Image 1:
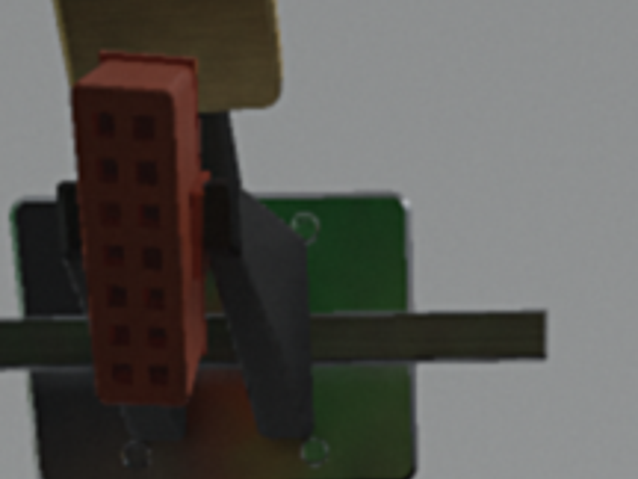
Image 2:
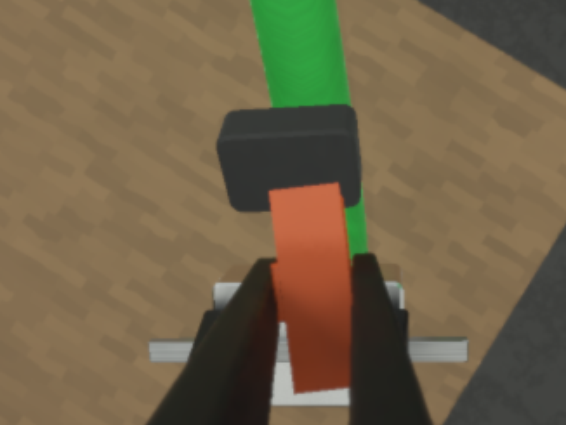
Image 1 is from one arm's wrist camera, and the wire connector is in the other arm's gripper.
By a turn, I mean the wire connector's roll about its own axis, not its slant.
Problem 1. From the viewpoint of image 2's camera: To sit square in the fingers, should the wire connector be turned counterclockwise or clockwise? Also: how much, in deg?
Clockwise, 4°

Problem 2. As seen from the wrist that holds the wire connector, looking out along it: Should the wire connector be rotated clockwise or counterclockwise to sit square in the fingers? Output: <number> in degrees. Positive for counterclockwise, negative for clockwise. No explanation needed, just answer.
-4
